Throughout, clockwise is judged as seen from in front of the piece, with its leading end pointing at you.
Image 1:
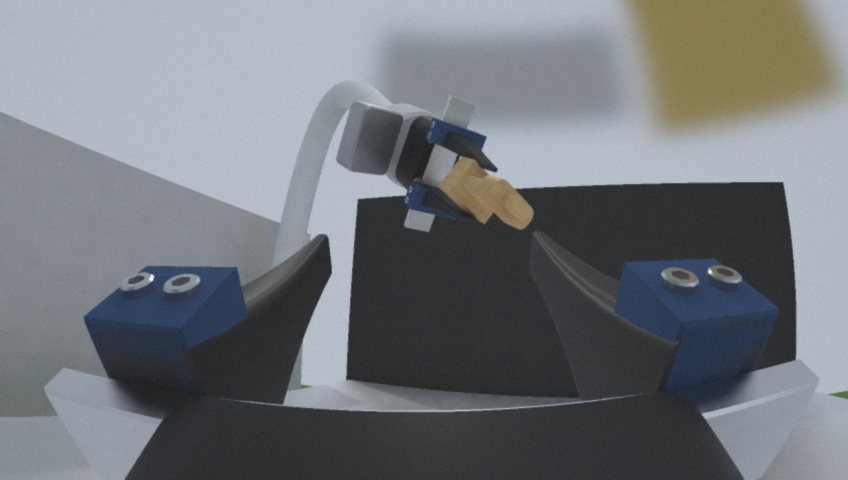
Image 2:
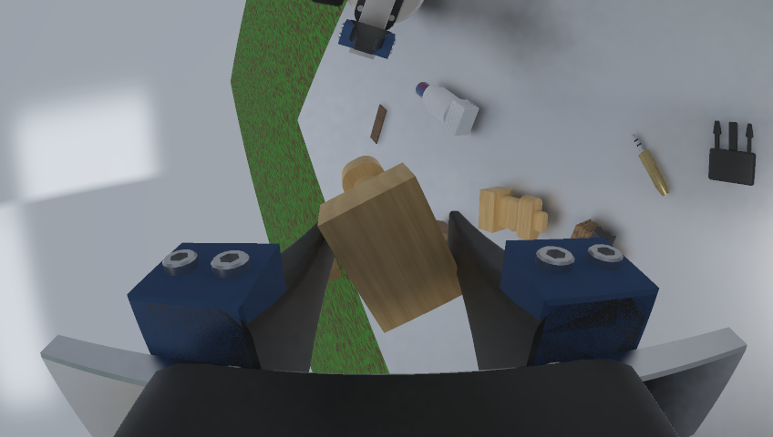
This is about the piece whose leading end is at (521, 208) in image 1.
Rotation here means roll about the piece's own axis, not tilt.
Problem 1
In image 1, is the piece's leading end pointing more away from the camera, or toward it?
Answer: Toward
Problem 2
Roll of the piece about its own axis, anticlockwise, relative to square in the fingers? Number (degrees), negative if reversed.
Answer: -25
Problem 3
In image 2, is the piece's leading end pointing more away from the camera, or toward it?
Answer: Away
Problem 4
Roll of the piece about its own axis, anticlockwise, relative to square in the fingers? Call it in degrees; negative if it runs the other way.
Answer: -25
